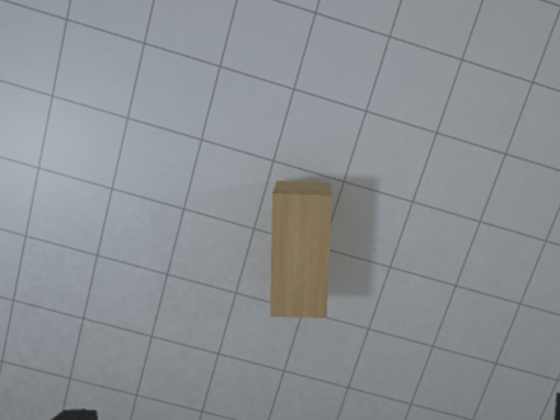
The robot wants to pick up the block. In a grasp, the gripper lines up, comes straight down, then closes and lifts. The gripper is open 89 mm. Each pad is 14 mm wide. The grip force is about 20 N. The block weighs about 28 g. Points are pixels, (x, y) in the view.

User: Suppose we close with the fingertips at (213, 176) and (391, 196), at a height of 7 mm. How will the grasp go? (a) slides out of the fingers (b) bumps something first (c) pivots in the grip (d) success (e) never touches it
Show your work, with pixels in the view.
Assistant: Way in: clear.
The fingers overlap it by 21 mm from their tips.
Width at the pads: 27 mm
Once gripped, the pads press on it head-on.
Weight: about 28 g
Center of mass: (301, 247), 29 mm horizontally from the middle of where it's gripped
The pads can hold that.
Answer: d
